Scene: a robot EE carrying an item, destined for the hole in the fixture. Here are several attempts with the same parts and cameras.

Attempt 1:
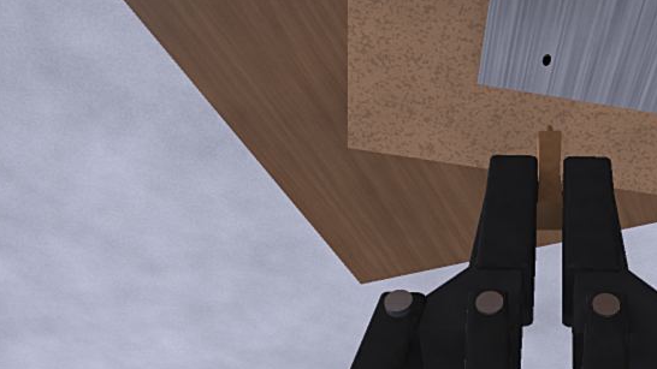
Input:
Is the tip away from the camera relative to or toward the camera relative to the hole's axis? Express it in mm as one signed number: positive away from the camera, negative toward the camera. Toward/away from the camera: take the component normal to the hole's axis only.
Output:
-2
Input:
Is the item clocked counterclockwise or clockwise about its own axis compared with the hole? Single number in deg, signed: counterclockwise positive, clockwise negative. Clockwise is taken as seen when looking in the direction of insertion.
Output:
10
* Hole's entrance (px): (546, 60)
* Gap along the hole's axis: 34 mm

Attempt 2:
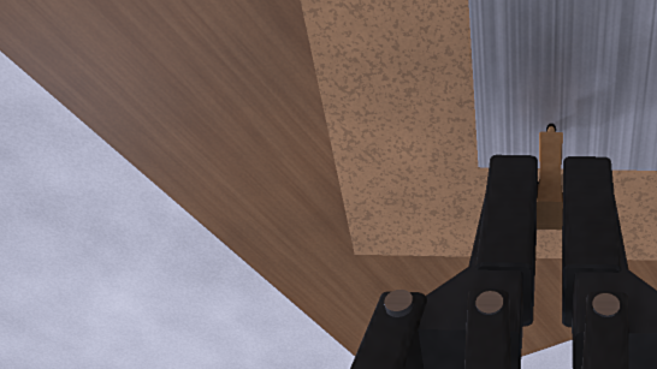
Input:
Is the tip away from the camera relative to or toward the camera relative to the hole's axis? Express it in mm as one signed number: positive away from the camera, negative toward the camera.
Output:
0
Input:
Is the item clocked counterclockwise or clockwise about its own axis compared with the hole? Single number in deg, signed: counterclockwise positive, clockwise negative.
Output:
0
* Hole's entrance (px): (551, 129)
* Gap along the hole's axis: 1 mm

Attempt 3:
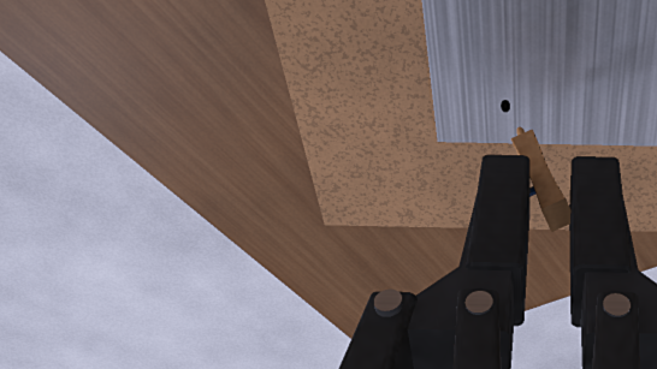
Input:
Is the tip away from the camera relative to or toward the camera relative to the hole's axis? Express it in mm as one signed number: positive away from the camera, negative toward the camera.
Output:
-1
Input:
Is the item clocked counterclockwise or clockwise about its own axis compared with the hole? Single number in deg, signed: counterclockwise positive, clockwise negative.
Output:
18
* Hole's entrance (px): (505, 106)
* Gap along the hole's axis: 11 mm

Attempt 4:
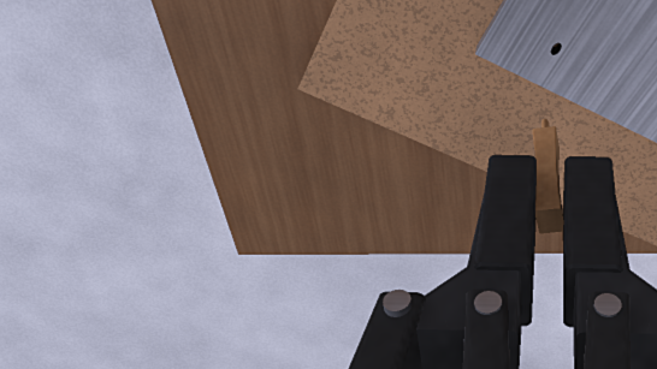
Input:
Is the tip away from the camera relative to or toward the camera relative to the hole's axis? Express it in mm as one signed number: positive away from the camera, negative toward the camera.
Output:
5
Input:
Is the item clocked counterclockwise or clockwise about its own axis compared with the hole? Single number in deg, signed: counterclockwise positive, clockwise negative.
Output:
37
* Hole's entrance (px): (556, 49)
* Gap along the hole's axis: 29 mm

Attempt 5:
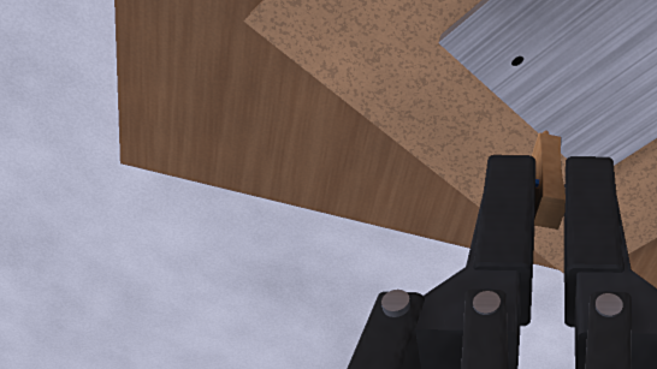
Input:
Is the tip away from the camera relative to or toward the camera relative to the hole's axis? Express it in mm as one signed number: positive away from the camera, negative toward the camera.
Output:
3
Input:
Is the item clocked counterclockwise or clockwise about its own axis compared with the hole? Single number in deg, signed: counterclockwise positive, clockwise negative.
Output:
33
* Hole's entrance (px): (517, 61)
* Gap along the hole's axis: 30 mm
